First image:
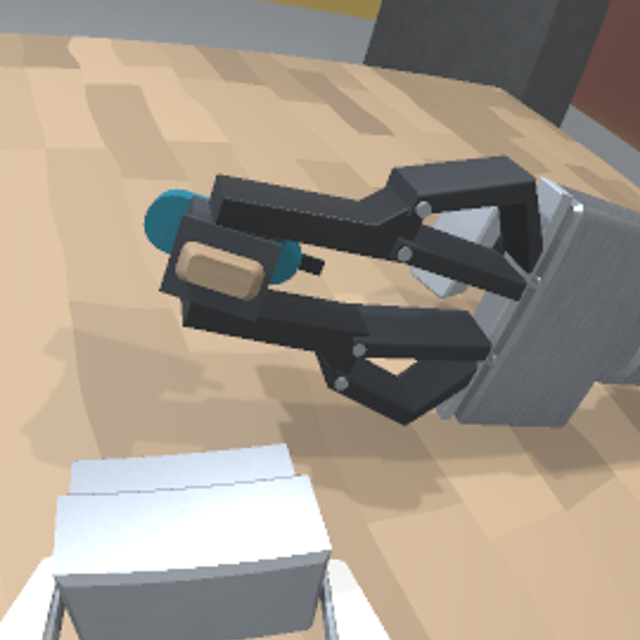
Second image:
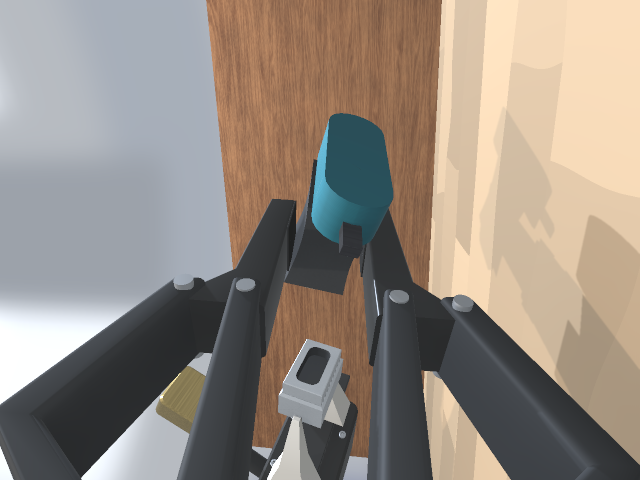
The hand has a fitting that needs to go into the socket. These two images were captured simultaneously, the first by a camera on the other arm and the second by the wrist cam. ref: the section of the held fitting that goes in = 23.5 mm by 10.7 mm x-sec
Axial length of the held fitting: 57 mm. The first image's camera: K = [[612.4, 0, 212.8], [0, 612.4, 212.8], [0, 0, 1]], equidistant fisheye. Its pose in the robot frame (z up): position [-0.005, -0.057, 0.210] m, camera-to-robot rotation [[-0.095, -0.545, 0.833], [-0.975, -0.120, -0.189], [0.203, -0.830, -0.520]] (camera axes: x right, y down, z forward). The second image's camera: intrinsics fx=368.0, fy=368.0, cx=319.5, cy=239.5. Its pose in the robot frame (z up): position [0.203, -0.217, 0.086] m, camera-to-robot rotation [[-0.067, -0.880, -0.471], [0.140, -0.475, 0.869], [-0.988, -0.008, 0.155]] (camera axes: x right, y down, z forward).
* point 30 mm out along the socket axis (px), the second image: (317, 322)
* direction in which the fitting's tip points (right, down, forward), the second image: [-0.27, 0.70, 0.66]

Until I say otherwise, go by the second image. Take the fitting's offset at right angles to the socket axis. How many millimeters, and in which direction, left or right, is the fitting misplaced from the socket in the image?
4.6 mm, left

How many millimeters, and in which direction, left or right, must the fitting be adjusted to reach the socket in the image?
4.6 mm, right
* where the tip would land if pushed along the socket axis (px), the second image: (303, 387)
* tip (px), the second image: (311, 272)
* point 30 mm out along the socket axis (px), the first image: (170, 381)

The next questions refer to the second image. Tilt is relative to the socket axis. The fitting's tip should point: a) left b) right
b

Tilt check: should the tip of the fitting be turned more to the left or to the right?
right

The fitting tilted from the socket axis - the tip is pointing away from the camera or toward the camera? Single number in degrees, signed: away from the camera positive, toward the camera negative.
13
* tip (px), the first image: (219, 276)
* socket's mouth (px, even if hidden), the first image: (182, 493)
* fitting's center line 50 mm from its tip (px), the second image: (350, 172)
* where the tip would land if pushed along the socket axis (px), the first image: (272, 484)

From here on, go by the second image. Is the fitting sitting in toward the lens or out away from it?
in

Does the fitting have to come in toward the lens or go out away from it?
out

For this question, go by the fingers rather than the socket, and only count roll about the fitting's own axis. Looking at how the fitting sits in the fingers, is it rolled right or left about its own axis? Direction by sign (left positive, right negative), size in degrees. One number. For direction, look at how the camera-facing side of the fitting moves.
-1

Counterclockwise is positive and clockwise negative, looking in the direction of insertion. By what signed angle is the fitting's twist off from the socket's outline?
+19°

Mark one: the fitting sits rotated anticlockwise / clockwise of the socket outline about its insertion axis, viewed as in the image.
anticlockwise
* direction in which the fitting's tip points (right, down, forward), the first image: [-0.04, 0.18, -0.98]
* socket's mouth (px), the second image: (313, 364)

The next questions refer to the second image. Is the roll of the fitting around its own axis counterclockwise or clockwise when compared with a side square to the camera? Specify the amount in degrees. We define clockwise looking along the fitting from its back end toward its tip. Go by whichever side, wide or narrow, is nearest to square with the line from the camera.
counterclockwise, 12 deg
